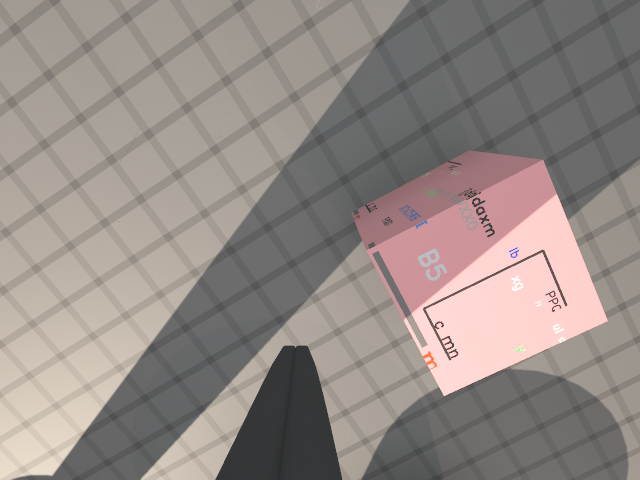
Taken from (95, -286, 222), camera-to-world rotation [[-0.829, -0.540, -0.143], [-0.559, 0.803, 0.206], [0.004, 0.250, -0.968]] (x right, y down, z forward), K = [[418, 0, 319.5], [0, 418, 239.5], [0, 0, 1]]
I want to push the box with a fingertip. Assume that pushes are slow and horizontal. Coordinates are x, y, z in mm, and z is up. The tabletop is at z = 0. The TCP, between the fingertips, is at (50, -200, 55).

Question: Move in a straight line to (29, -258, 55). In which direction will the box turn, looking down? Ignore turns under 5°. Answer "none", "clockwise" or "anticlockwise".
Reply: clockwise

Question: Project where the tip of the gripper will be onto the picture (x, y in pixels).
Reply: (413, 278)

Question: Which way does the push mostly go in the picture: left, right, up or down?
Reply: right
